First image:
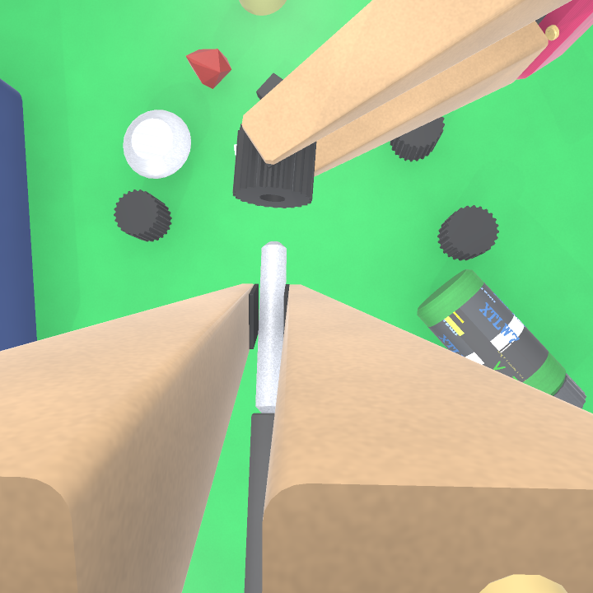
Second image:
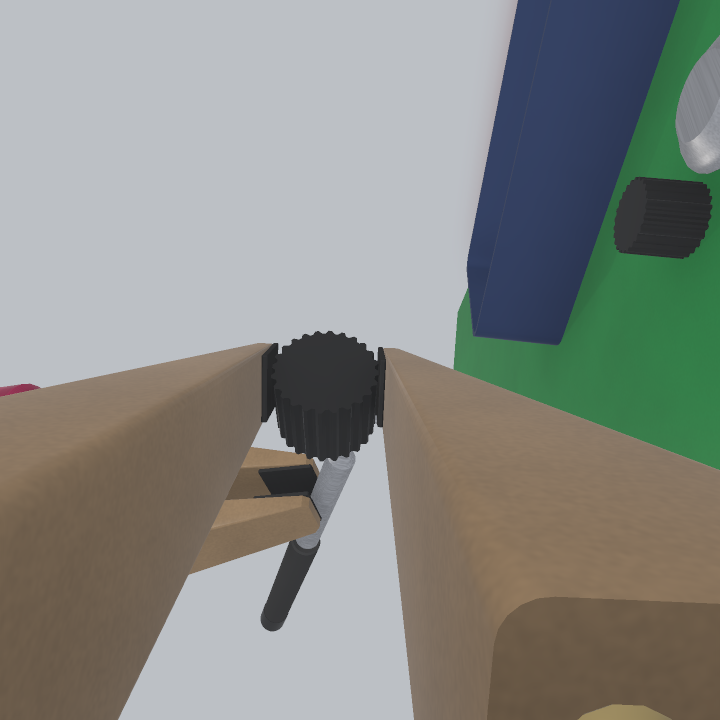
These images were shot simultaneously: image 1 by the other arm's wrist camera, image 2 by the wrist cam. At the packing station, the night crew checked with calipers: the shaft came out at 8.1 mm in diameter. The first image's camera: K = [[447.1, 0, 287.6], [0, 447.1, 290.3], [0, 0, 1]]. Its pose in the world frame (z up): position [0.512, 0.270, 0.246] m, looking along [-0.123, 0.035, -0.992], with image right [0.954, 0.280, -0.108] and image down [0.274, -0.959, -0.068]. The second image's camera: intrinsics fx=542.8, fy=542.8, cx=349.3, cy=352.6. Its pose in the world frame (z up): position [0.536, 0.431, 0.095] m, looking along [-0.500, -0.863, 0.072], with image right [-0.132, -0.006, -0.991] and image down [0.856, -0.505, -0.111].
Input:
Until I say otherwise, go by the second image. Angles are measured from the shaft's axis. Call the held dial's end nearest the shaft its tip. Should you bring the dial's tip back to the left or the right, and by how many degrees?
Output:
The left, 12°
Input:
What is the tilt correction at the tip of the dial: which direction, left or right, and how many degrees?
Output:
Left, 12°
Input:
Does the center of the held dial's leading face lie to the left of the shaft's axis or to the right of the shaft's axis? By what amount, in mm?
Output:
left, 7.4 mm
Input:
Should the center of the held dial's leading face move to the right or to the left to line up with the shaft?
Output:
right
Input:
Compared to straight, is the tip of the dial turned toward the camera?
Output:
No
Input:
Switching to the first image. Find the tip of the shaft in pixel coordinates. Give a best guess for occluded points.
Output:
[274, 243]
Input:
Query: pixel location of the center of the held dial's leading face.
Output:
[272, 198]
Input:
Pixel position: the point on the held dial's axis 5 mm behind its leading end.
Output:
[273, 182]
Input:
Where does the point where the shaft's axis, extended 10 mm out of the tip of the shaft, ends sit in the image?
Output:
[275, 215]
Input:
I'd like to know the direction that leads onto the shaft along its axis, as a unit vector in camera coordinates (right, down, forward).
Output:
[-0.02, 0.96, -0.28]
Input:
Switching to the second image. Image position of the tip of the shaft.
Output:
[343, 452]
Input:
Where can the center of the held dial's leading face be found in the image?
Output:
[326, 419]
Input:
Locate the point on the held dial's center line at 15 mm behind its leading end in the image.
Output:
[325, 382]
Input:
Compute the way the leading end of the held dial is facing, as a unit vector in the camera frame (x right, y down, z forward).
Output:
[-0.02, 0.67, 0.74]
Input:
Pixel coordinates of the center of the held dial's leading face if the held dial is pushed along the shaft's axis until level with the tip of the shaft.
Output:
[316, 446]
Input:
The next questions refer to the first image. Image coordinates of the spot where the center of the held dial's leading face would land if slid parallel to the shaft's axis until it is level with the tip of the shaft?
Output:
[271, 234]
